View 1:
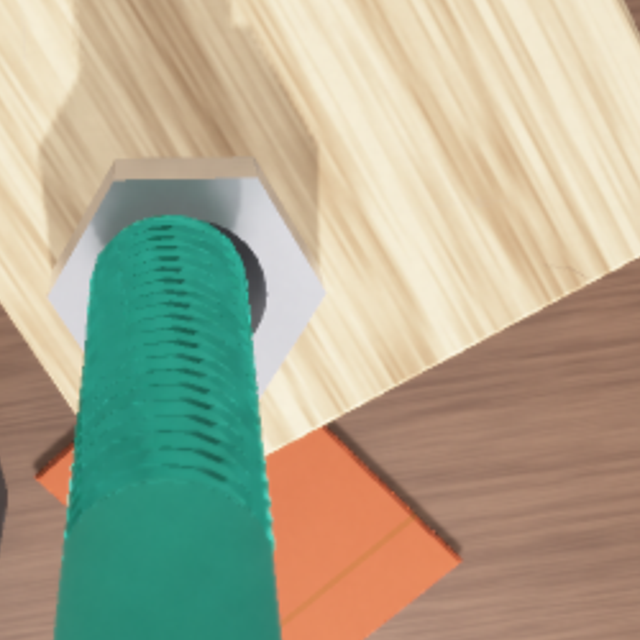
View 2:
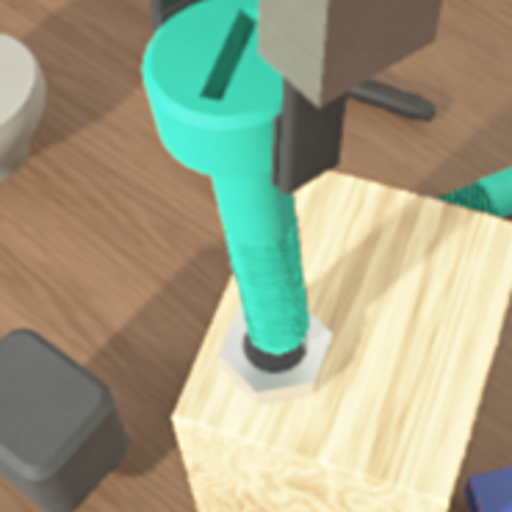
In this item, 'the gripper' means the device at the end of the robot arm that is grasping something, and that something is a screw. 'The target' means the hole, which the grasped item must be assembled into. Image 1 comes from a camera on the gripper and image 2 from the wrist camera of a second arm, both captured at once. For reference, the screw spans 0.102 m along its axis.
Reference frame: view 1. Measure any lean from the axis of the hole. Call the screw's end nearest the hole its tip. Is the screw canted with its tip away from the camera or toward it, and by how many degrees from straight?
Tip toward the camera, 3.5°
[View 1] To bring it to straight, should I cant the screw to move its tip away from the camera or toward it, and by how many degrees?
Tip away from the camera, 3.5°
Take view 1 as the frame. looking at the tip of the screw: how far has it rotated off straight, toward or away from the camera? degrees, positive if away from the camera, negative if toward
-3.5°
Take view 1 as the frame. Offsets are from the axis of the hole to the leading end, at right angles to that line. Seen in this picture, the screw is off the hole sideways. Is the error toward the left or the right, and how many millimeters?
Toward the left, 2 mm
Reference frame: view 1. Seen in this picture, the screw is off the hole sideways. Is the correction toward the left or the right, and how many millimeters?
Toward the right, 2 mm
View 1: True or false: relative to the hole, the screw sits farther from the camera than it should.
False
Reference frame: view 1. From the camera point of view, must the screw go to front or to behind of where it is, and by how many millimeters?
To behind, 3 mm
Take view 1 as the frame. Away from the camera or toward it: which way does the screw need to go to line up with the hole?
away
